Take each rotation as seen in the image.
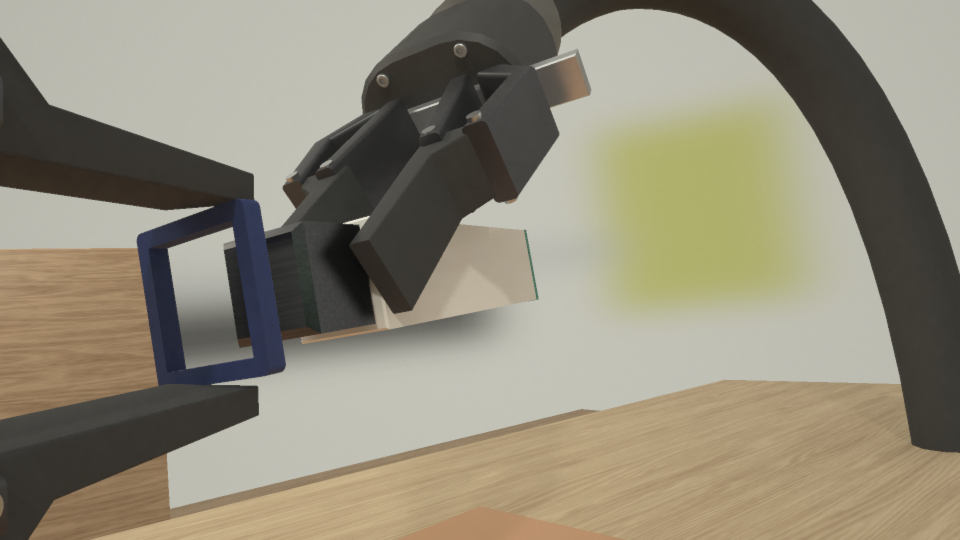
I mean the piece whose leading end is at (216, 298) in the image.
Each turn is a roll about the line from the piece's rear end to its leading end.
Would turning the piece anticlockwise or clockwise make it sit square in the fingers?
Clockwise
